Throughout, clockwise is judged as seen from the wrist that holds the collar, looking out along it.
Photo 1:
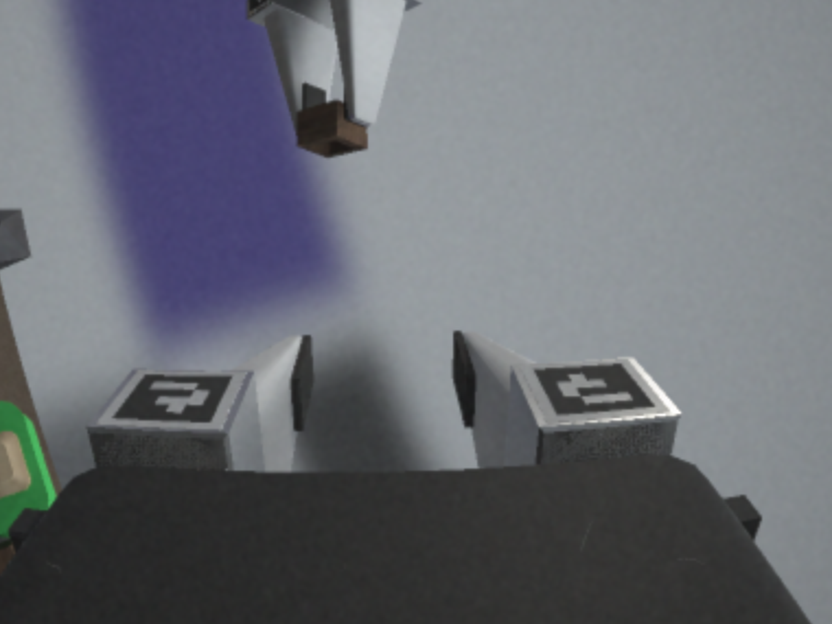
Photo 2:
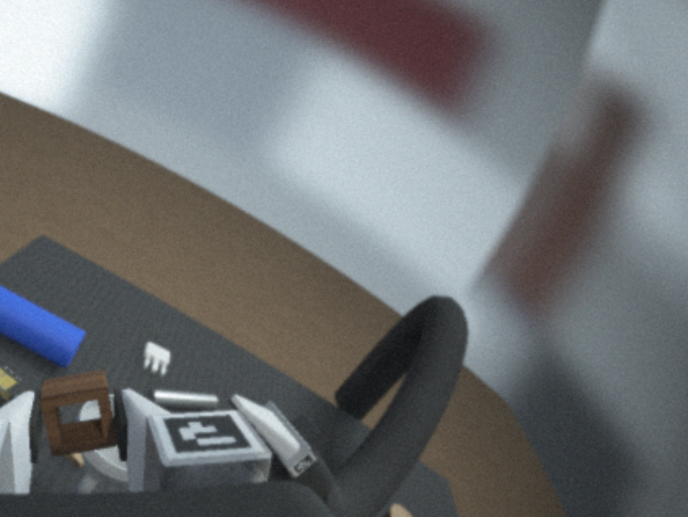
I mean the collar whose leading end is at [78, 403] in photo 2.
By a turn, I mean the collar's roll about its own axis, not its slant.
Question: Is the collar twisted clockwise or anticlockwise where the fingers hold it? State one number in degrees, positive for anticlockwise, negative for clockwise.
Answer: 9
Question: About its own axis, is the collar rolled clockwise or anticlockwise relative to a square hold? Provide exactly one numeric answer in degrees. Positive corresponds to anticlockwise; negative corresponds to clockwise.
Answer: 9
